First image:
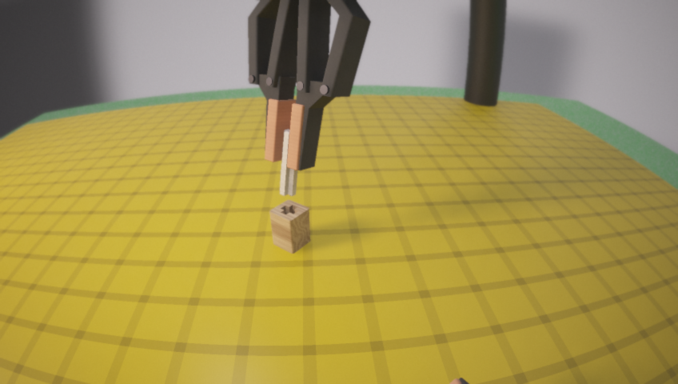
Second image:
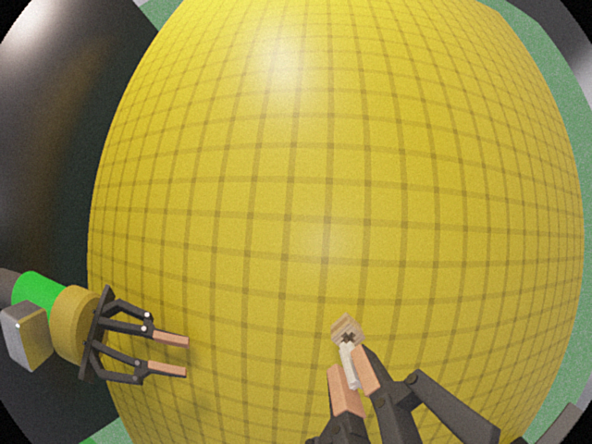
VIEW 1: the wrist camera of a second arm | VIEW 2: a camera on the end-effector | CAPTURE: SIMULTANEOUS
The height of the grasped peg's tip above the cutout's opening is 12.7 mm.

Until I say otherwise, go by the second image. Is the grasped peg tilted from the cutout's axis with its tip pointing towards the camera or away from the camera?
towards
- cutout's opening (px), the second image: (348, 338)
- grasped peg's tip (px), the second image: (345, 346)
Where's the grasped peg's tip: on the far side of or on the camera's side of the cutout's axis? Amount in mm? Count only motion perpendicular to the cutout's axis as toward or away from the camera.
camera's side, 0.9 mm
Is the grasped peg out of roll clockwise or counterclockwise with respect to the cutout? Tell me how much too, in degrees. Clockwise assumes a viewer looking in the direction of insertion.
0°
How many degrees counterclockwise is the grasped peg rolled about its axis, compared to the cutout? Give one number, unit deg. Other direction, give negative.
0
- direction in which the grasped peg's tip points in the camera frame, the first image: [-0.12, 0.93, 0.36]
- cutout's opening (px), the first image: (289, 209)
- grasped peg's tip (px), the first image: (287, 193)
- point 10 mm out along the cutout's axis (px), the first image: (288, 195)
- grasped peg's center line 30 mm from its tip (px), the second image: (356, 376)
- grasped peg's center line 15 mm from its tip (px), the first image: (289, 169)
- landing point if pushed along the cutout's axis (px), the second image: (344, 338)
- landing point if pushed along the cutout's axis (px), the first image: (289, 212)
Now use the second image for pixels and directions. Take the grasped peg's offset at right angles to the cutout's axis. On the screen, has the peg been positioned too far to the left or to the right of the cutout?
It has been positioned too far to the left.
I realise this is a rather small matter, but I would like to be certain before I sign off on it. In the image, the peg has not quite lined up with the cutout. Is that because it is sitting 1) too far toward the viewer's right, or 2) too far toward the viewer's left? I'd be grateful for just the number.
2
